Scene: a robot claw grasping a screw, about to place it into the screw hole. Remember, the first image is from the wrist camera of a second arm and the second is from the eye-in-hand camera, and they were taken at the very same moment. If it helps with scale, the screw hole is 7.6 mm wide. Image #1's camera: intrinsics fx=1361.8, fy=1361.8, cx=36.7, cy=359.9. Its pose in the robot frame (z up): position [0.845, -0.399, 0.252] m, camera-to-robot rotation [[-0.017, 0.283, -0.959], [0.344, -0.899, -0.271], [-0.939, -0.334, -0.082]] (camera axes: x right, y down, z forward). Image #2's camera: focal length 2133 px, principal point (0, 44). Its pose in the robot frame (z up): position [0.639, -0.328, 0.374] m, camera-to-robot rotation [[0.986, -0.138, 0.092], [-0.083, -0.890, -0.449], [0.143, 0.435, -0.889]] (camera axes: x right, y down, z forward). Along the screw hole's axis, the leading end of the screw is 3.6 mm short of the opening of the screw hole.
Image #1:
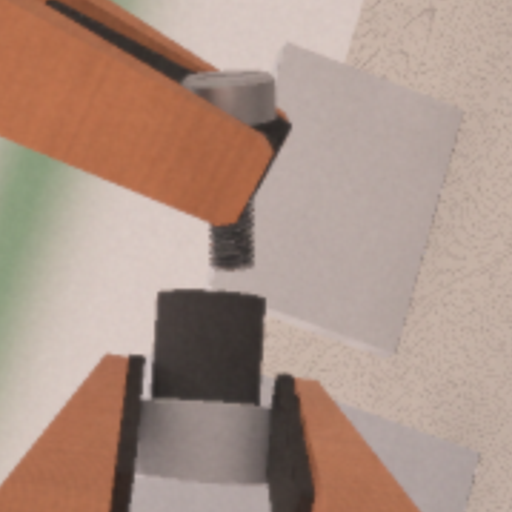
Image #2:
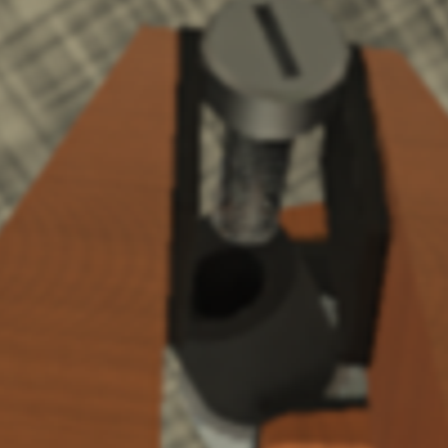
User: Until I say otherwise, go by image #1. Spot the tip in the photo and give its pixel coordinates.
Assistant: (232, 265)

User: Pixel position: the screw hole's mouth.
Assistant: (211, 296)

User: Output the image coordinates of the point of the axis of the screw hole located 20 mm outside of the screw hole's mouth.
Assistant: (221, 144)

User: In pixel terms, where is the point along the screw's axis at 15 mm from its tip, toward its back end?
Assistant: (229, 148)

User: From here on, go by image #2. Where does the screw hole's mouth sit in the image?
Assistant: (219, 274)

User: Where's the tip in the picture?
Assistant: (245, 217)

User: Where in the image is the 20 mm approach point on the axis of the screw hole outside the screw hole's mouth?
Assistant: (145, 133)

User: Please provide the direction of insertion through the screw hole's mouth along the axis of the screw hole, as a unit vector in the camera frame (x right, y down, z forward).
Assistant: [0.37, 0.64, 0.67]

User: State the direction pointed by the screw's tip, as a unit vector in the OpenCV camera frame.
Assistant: [-0.01, 0.64, 0.77]

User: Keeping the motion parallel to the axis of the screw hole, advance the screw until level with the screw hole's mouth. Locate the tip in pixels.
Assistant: (257, 241)

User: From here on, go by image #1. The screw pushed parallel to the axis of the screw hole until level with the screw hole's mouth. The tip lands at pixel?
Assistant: (230, 294)

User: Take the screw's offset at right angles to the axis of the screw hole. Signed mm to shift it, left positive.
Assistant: 2.4 mm

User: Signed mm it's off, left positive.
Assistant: -2.4 mm

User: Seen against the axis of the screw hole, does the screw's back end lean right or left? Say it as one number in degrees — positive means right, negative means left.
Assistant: -5

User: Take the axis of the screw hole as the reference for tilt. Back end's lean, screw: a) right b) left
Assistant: b

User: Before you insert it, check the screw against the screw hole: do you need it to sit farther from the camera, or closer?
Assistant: Farther

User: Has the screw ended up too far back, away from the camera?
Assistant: No

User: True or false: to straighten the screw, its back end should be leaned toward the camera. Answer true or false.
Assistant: false

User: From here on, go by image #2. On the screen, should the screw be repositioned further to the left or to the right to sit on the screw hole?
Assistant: It should be repositioned further to the left.

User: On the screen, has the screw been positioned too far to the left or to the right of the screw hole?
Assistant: It has been positioned too far to the right.
